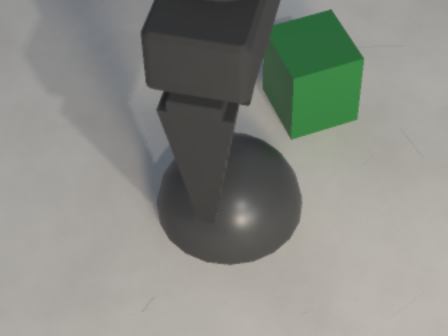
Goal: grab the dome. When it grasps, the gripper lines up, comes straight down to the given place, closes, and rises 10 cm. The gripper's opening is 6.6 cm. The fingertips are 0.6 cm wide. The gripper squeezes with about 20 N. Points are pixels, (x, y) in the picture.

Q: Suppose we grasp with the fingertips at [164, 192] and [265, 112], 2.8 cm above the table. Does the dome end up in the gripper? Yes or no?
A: No
